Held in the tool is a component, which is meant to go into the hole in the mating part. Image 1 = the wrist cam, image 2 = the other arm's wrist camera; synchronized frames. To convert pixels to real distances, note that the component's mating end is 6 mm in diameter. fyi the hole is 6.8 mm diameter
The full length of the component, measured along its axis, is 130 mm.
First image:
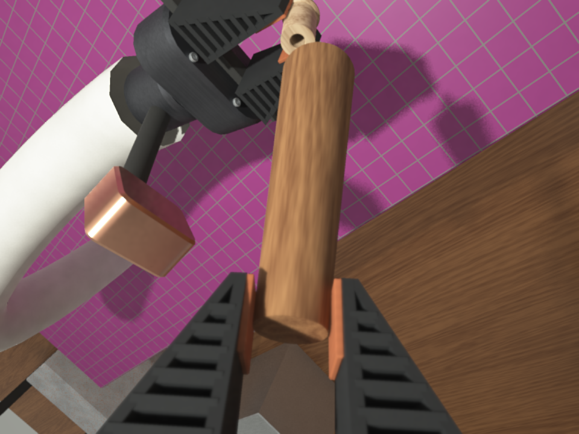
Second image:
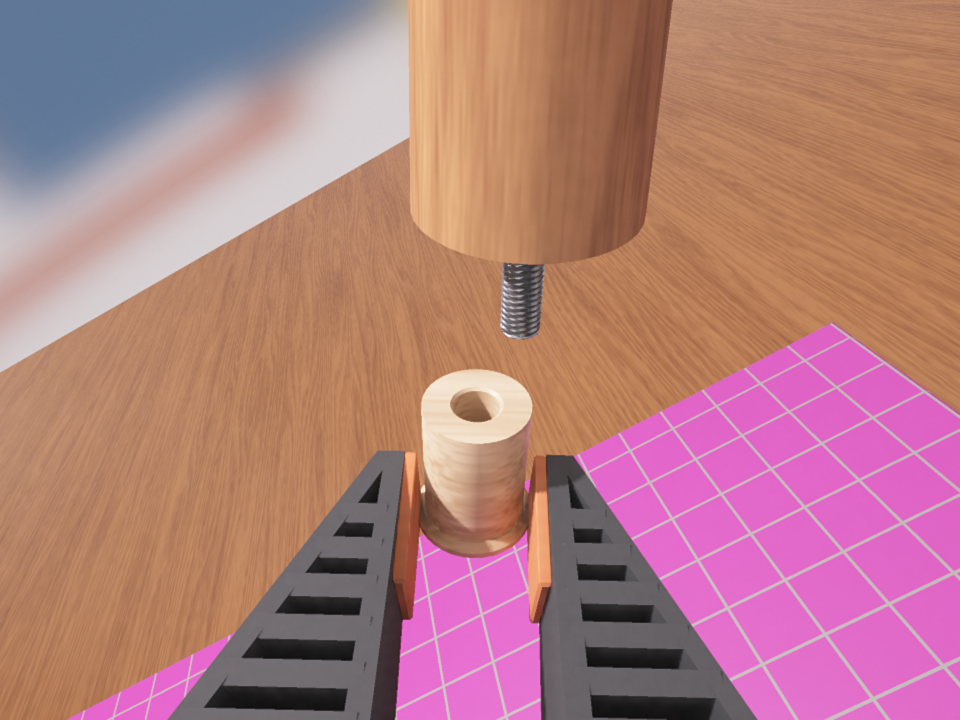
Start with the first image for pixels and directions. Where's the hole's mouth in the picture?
(297, 41)

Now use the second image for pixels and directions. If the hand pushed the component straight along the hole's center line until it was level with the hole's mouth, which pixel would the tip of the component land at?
(517, 365)

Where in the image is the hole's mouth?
(476, 404)

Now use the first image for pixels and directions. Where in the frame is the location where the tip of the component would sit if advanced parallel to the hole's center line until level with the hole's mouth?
(321, 41)

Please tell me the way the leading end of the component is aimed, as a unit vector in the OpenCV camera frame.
[0.11, -0.80, 0.59]

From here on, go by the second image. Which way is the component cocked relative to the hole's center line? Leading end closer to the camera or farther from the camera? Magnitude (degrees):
farther, 1.4 degrees

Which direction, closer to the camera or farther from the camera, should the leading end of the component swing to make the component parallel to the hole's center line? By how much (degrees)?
closer, 1.4 degrees

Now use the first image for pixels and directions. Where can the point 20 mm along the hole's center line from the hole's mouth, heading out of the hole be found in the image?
(294, 66)

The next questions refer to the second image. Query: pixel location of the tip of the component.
(520, 328)

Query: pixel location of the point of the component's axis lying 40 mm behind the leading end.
(536, 34)

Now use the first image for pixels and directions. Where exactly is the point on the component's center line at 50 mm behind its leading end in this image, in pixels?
(313, 123)

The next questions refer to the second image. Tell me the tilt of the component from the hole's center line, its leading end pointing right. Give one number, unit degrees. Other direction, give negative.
+0.8

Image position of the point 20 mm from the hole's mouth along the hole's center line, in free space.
(480, 283)

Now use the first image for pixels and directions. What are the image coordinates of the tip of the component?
(321, 49)

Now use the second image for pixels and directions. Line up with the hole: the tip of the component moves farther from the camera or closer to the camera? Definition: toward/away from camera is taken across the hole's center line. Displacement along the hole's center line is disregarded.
closer

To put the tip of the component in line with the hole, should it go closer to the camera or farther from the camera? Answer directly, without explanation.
closer

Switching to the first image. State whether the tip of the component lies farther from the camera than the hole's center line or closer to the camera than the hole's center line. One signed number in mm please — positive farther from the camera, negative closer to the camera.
-1.1

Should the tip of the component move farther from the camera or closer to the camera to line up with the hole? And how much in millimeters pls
farther, 1.1 mm

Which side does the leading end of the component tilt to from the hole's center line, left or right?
right
